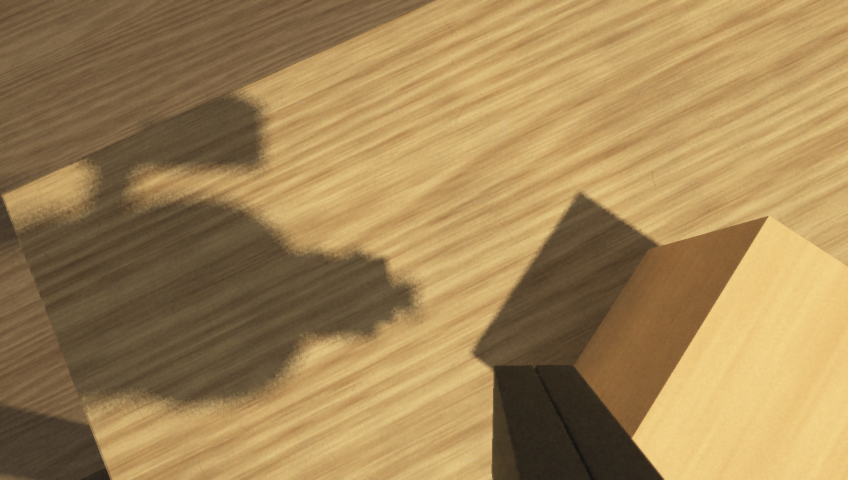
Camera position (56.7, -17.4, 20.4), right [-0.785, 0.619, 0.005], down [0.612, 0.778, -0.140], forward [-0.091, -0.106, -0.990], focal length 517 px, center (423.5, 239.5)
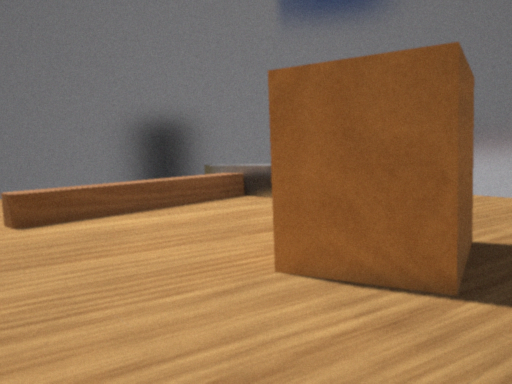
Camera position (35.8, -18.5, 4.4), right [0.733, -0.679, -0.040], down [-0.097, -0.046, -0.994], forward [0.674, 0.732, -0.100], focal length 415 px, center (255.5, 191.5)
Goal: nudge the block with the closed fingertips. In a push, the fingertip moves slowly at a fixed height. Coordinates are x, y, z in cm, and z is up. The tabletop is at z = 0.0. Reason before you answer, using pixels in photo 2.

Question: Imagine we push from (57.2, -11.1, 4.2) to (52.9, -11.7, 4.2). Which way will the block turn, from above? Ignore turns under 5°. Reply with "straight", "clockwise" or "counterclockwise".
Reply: Center of mass: (382, 166)
Path: (480, 146) to (456, 148)
Looking along the push, its line passes 2.3 cm left of the center of mass.
Pushing on the left turns it clockwise.
Answer: clockwise
